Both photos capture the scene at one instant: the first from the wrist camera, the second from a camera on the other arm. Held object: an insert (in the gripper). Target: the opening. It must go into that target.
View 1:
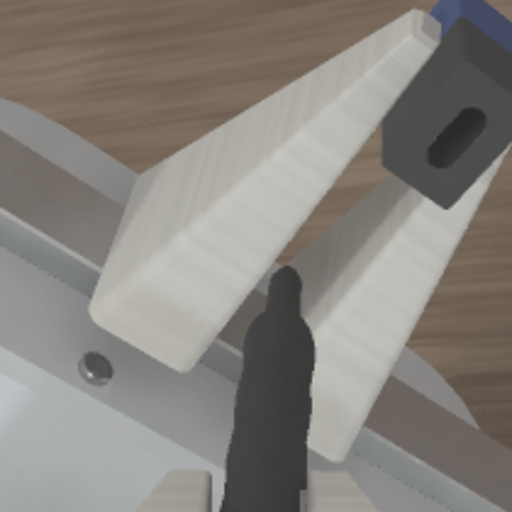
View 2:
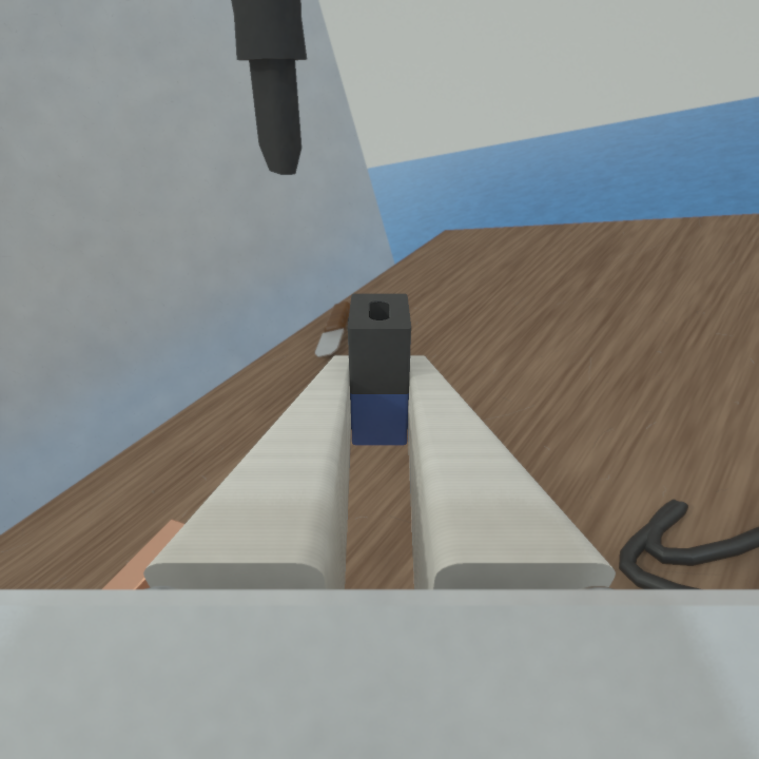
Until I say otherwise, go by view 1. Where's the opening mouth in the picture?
[456, 139]

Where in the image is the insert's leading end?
[286, 286]

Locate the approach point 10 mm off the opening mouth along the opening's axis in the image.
[460, 183]

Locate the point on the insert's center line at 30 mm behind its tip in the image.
[264, 488]

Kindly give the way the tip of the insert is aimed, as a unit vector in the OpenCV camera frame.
[0.09, -0.70, 0.71]

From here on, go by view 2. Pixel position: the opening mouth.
[379, 309]

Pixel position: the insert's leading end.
[282, 172]

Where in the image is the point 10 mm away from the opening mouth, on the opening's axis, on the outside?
[379, 253]

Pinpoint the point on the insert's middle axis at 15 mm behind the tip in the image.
[267, 22]

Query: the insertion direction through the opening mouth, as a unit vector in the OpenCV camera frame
[0.00, 0.85, 0.53]

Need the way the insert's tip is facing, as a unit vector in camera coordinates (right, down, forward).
[0.00, 0.85, 0.53]

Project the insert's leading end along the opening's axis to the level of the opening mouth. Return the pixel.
[299, 346]

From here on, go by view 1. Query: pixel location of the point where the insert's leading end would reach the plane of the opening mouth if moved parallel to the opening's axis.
[299, 170]

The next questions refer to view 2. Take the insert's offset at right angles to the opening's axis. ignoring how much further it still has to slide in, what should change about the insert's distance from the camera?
make it farther

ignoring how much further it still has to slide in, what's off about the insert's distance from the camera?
it's too close

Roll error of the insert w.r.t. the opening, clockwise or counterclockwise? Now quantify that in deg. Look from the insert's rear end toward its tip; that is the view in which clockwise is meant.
Counterclockwise, 34°

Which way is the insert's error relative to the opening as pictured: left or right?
Left

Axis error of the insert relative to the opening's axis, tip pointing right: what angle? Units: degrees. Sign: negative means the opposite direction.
0
